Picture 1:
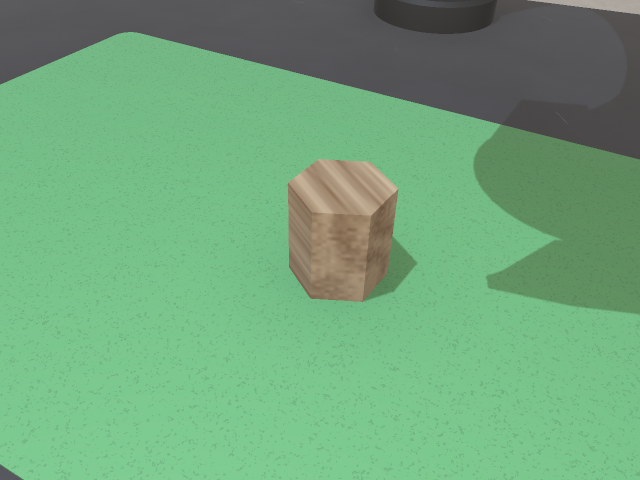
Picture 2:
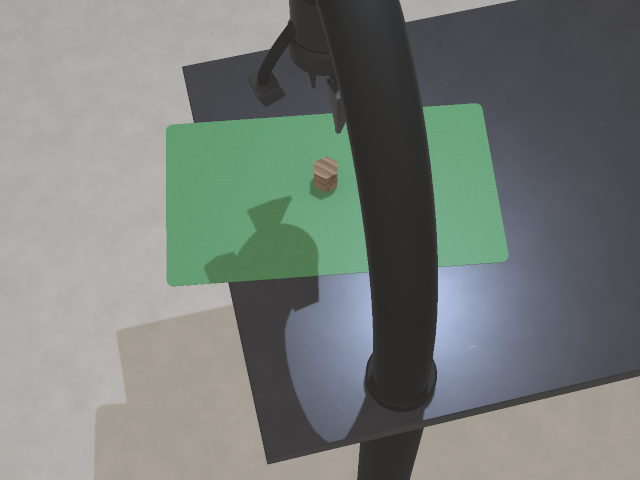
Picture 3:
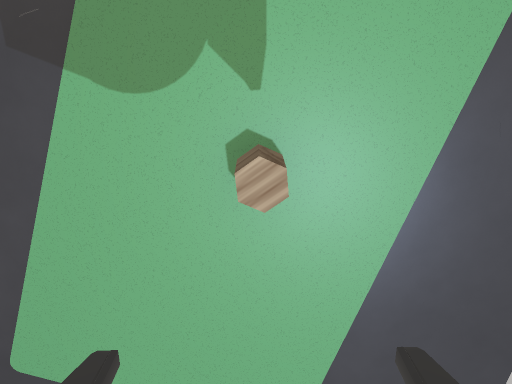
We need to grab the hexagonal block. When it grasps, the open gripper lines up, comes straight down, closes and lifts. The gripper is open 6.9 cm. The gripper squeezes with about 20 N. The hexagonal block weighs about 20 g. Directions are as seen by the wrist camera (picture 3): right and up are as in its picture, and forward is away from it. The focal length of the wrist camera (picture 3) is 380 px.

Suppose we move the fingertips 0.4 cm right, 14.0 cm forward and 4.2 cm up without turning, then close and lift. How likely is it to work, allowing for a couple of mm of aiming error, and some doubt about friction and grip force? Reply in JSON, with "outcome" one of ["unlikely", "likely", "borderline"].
{"outcome": "borderline"}
